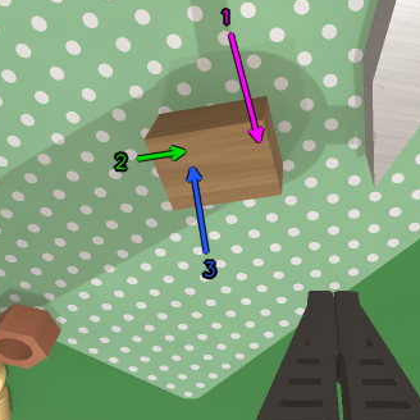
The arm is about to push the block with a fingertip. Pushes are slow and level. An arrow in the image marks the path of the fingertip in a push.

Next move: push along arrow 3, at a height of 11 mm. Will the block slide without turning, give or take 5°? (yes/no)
no
